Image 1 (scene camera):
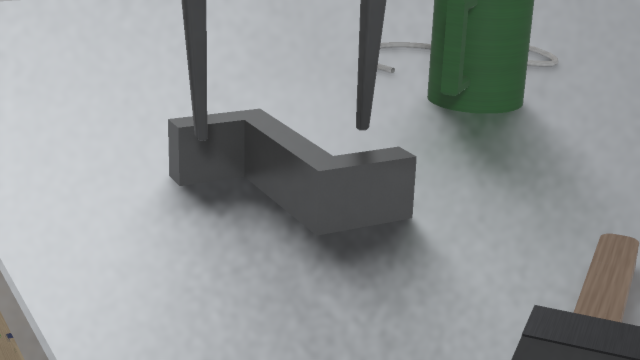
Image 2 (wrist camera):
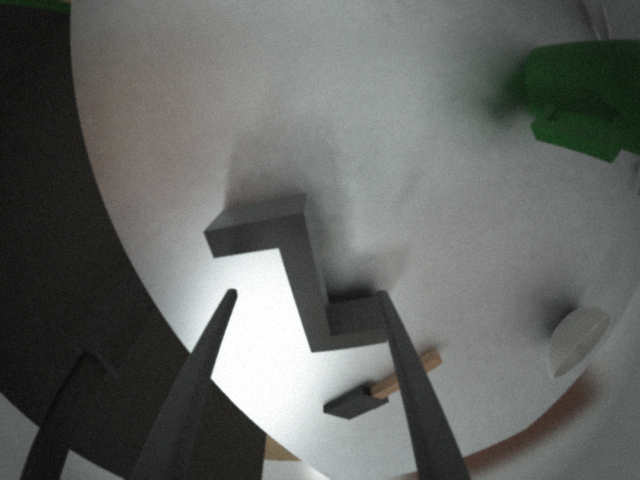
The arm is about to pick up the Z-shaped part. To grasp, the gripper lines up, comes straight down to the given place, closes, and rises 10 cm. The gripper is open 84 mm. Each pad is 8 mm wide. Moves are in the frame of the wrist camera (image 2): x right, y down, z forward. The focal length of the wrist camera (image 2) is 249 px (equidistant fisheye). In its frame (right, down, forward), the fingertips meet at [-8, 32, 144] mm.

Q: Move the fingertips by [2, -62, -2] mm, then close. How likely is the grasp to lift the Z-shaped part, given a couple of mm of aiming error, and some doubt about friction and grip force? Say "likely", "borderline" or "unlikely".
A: unlikely

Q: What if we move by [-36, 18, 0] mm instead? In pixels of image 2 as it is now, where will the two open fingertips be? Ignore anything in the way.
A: [189, 316] and [317, 324]

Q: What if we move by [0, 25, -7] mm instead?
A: [236, 334] and [377, 336]
